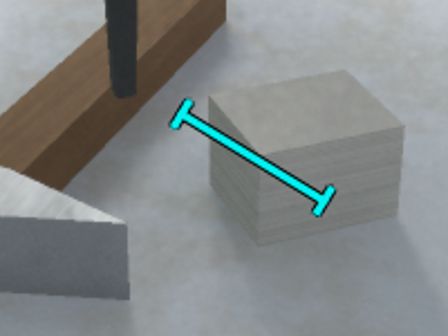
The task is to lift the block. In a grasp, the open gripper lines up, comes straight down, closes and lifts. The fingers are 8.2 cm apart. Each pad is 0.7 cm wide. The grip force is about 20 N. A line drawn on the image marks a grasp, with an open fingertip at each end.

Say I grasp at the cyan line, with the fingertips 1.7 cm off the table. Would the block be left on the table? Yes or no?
No
